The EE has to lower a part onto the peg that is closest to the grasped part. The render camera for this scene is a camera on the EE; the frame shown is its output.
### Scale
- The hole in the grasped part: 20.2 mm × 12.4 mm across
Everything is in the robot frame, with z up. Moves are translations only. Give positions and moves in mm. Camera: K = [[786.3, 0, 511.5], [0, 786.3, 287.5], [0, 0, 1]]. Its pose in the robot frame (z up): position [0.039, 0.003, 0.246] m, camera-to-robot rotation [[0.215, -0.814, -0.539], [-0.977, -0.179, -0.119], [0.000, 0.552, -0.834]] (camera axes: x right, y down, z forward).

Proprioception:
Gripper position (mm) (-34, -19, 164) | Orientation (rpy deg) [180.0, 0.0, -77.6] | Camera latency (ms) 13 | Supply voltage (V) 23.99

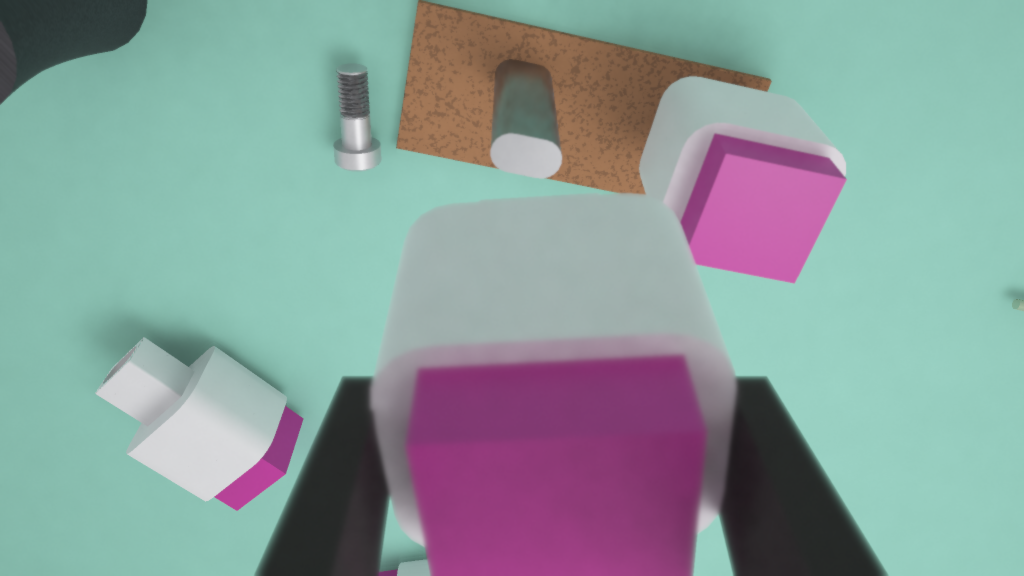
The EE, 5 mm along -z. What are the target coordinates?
(-34, -19, 159)
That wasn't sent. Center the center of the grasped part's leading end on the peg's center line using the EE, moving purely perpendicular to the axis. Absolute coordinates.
(-43, -19, 164)
